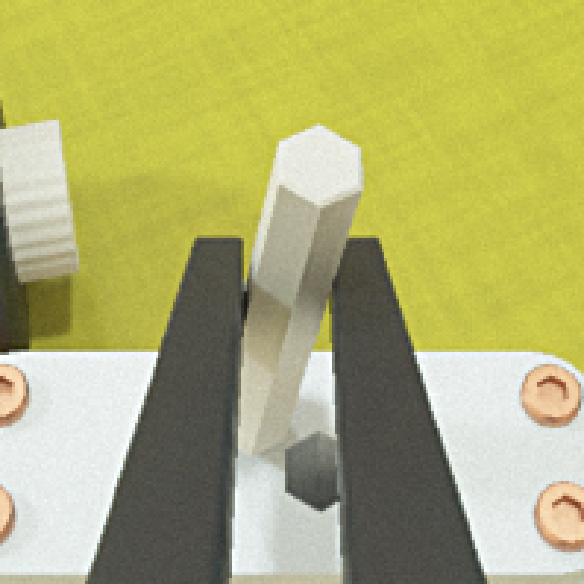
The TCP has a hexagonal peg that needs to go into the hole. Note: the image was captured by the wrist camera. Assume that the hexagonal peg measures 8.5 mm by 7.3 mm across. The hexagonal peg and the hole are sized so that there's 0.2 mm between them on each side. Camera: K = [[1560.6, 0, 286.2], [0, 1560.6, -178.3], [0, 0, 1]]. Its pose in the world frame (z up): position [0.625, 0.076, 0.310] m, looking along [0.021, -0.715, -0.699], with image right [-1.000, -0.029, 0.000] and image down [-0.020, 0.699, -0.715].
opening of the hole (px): [319, 470]
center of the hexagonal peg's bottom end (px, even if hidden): [251, 420]
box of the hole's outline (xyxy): [284, 432, 355, 510]
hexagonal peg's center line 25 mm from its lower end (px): [282, 306]
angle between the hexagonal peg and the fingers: 59 degrees
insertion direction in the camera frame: [0.00, 0.72, 0.70]
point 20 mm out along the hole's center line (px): [322, 385]
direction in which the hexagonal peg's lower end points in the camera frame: [-0.14, 0.71, 0.69]
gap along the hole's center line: 2.1 mm
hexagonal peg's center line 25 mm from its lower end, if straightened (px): [247, 306]
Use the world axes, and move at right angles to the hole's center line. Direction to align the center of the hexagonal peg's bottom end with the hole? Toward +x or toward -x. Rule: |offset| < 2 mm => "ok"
-x
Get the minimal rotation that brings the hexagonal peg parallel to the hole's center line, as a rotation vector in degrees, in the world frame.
[-1, 8, 0]
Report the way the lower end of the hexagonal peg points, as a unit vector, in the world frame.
[0.14, 0.01, -0.99]
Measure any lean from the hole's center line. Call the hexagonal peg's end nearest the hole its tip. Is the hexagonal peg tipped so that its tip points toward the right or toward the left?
Its tip points toward the left.
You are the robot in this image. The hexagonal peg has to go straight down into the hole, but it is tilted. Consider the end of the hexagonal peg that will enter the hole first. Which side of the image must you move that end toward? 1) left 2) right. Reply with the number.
2
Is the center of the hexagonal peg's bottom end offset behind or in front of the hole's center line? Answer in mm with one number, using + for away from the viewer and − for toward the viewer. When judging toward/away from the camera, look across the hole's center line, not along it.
+4.6
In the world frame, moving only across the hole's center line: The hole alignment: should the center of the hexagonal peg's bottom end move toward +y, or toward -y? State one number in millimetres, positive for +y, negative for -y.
+4.4
